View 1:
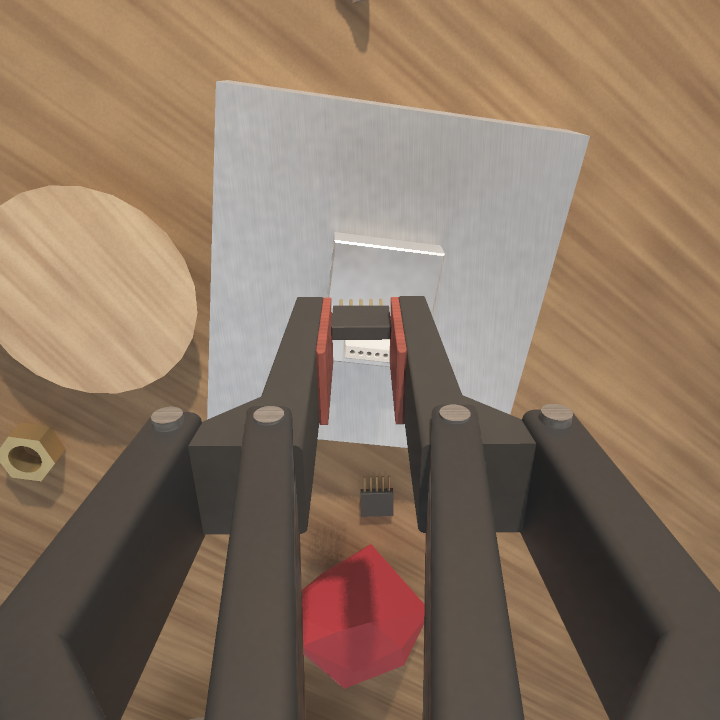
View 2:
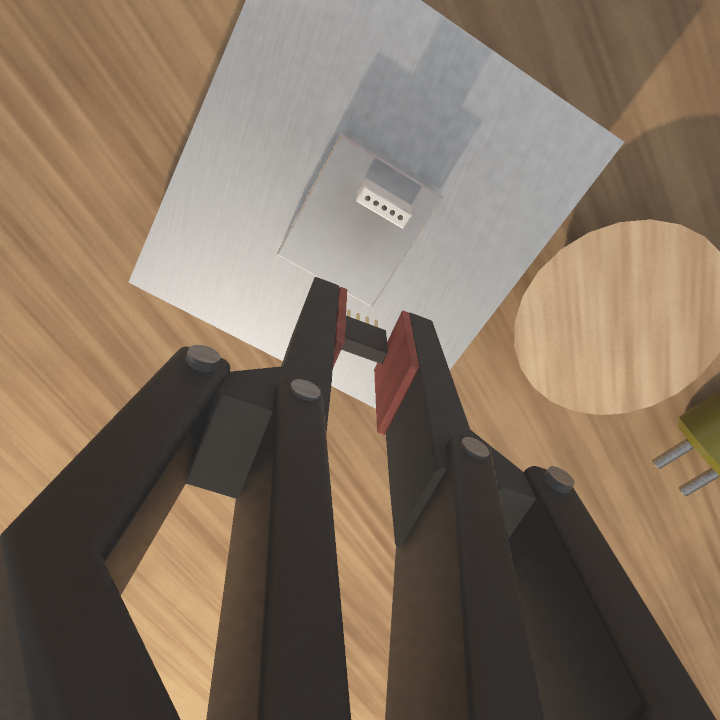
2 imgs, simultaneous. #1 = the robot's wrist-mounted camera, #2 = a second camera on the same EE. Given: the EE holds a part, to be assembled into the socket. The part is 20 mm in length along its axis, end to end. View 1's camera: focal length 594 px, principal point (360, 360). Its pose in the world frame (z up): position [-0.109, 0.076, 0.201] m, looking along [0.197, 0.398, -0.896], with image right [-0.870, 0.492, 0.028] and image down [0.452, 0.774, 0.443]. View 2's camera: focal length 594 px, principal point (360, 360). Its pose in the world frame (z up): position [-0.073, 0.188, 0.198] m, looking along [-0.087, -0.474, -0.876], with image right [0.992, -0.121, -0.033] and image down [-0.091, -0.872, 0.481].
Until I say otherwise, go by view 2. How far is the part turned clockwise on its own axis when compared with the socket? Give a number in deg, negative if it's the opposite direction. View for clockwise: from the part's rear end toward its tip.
-8
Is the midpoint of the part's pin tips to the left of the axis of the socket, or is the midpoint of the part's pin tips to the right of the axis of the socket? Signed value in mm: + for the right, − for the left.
-5.5
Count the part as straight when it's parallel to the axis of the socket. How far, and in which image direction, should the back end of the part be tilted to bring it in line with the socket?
2° to the left
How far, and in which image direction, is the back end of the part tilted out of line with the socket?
2° to the right
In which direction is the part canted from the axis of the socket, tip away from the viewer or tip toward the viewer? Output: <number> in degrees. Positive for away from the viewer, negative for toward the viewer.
1
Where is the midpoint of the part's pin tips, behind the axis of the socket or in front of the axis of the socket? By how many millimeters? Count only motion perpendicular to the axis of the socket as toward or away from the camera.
Behind, 23.5 mm
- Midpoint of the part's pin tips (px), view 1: (360, 300)
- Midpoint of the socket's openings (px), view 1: (369, 354)
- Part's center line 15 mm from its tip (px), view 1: (361, 324)
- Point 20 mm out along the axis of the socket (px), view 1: (372, 386)
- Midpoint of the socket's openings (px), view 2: (384, 207)
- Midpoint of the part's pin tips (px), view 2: (358, 314)
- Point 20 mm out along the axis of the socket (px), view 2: (384, 229)
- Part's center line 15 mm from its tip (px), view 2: (357, 339)
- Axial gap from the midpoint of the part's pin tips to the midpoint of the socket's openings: 17.8 mm
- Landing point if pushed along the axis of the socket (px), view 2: (360, 288)
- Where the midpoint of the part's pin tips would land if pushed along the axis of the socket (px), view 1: (359, 278)
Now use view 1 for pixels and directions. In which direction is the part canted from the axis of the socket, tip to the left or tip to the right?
Right
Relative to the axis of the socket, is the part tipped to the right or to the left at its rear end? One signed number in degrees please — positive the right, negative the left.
-2
